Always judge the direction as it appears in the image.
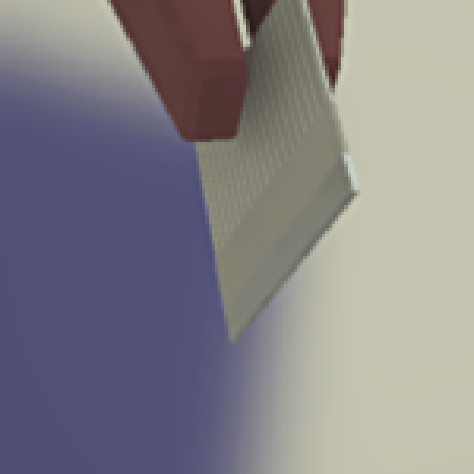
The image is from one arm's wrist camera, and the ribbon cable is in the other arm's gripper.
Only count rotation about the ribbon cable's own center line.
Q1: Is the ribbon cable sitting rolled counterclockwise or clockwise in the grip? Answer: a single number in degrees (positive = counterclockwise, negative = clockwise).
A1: -18
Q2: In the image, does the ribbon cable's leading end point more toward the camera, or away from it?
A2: Toward
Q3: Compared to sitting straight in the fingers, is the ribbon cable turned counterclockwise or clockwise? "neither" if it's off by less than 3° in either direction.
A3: Clockwise
